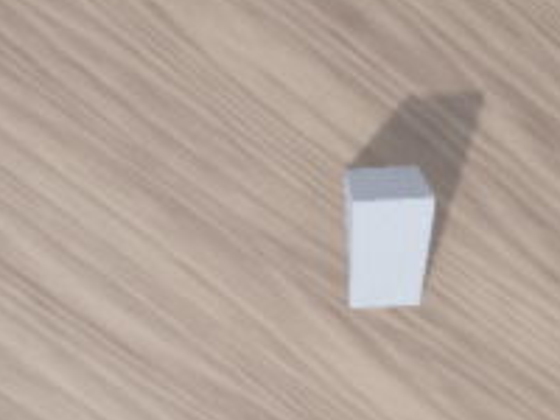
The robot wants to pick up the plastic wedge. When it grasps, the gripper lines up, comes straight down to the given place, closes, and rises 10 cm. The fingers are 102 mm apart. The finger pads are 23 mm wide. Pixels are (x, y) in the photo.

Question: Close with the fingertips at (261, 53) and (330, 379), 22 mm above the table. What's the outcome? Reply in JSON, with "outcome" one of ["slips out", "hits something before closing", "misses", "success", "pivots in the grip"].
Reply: {"outcome": "misses"}
